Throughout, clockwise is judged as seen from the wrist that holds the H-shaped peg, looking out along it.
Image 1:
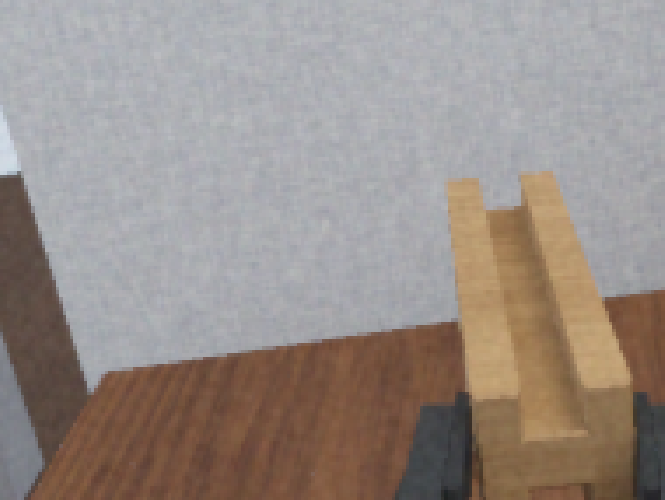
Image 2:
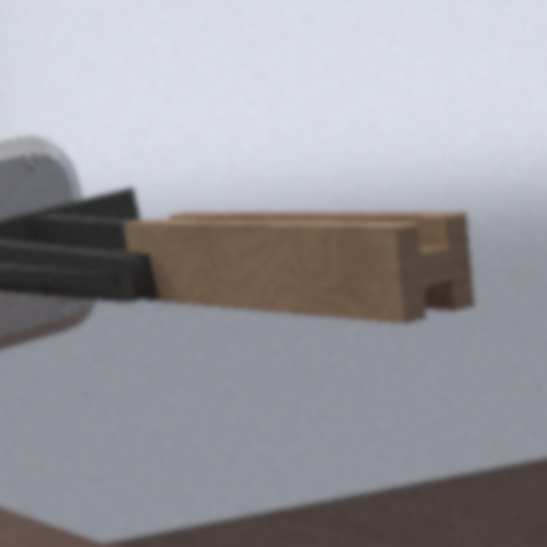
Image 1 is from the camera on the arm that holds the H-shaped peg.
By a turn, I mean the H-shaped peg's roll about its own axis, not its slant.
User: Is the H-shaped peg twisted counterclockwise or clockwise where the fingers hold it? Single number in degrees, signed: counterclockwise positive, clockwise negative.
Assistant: 4
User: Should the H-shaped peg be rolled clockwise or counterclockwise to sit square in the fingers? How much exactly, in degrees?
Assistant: 4° clockwise
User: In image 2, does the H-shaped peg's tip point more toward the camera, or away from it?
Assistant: Toward
